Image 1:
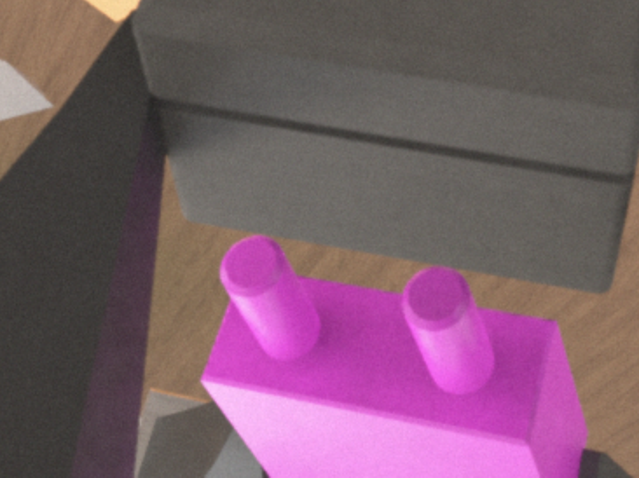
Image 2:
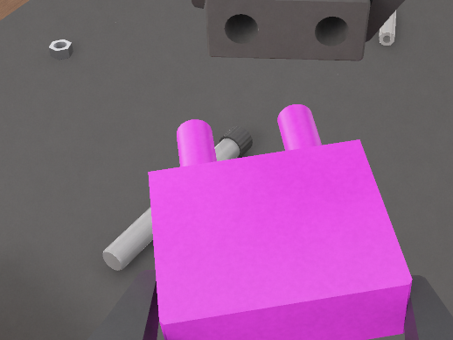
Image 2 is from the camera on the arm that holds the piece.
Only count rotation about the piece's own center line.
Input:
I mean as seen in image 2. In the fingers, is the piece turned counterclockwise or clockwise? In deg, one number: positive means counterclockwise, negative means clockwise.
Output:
3
